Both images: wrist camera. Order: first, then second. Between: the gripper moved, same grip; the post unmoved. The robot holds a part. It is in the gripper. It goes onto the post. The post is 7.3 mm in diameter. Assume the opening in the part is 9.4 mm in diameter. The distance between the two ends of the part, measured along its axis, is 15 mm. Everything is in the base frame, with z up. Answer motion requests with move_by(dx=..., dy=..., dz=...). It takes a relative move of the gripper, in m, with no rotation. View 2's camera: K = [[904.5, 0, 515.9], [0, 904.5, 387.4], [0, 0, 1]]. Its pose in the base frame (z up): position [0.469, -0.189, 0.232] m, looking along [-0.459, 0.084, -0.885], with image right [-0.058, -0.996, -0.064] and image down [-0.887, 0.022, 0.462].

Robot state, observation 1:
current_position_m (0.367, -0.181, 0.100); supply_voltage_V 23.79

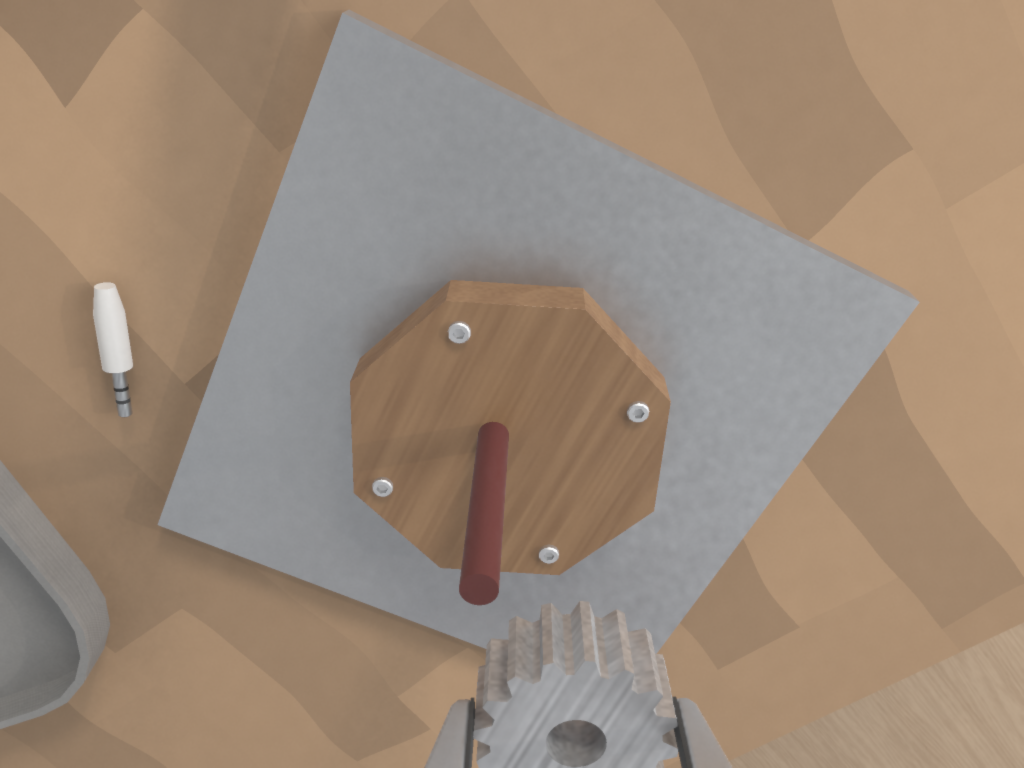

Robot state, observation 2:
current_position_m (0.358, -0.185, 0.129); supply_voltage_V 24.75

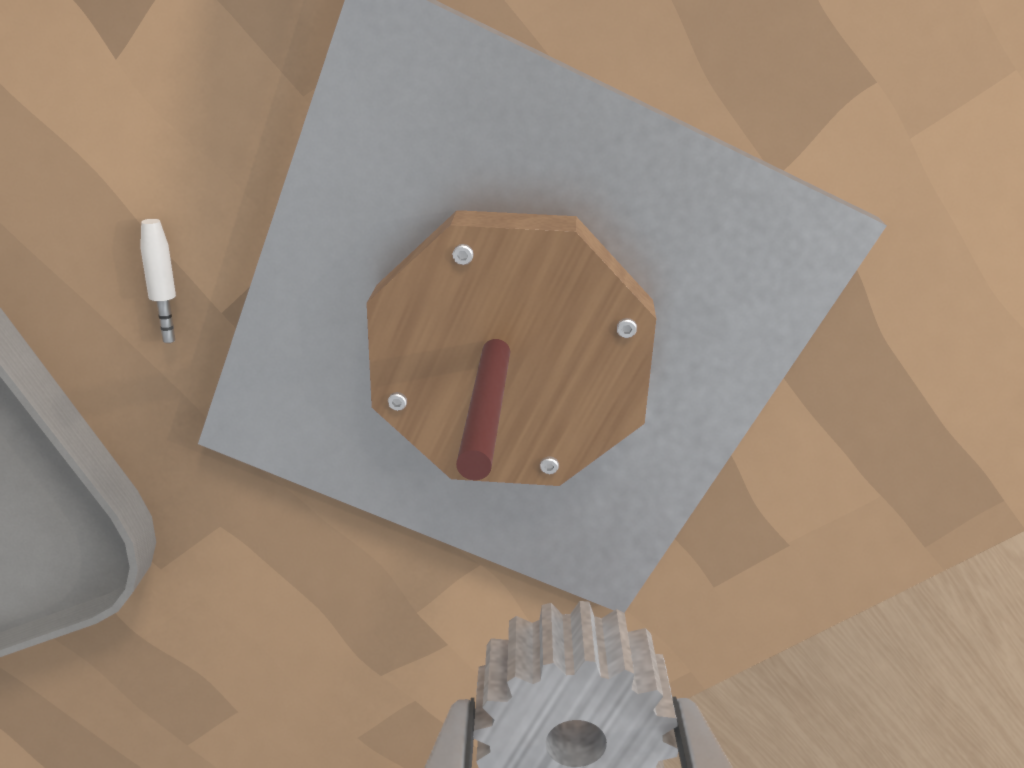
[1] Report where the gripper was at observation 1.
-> (0.367, -0.181, 0.100)
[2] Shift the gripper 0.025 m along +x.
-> move_by(dx=0.025, dy=0.000, dz=0.000)
